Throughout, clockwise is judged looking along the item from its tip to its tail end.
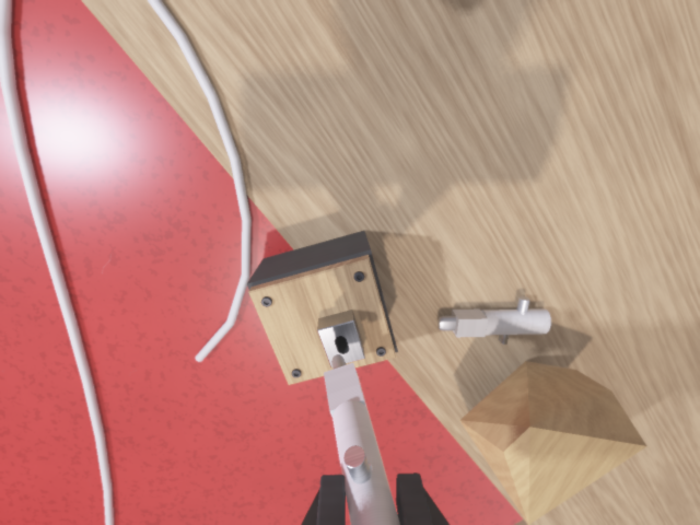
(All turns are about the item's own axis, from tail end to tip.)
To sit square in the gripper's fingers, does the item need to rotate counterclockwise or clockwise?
Counterclockwise
